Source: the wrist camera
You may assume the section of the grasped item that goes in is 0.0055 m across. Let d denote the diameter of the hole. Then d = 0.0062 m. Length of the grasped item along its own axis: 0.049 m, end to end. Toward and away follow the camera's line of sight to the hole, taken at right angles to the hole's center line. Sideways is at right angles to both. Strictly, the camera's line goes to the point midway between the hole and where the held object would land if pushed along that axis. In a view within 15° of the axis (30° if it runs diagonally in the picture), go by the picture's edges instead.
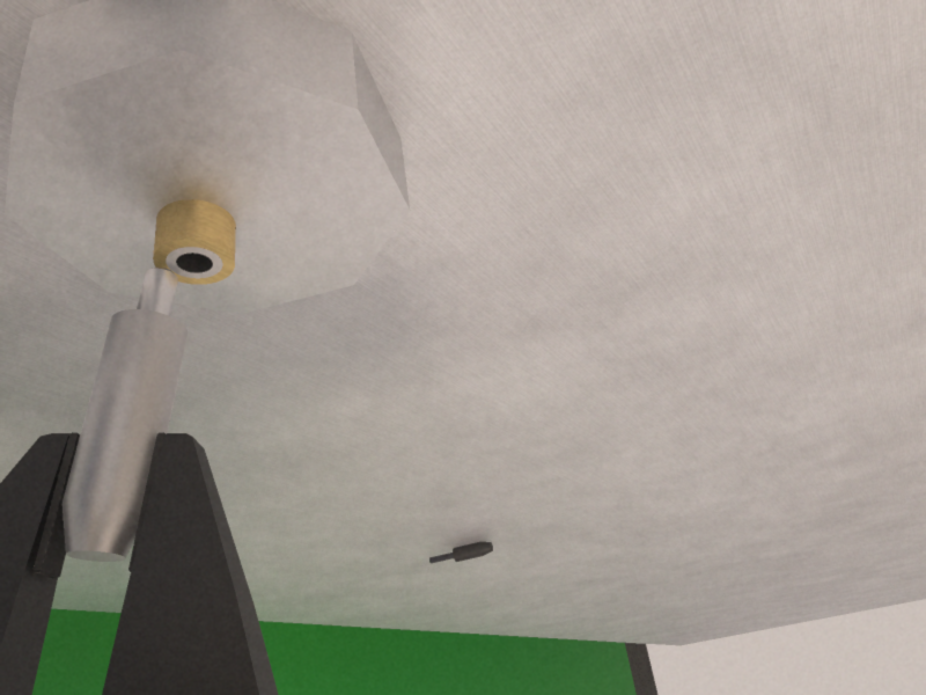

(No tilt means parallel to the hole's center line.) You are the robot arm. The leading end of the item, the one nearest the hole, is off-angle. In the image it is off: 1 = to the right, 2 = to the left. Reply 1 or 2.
1

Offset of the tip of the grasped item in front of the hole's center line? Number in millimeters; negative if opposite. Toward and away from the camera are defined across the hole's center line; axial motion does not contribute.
-2.0

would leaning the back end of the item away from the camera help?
no

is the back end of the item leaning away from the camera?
yes
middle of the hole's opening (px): [194, 262]
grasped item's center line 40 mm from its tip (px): [110, 495]
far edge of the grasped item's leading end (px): [162, 278]
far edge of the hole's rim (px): [193, 272]
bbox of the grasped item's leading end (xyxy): [151, 266, 174, 278]
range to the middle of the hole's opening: 13.8 cm
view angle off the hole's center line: 55 degrees
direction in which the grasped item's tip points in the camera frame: [0.00, -0.88, 0.47]
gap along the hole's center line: 1.4 mm
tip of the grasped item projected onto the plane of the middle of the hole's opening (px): [163, 266]
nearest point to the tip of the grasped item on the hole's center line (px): [194, 269]
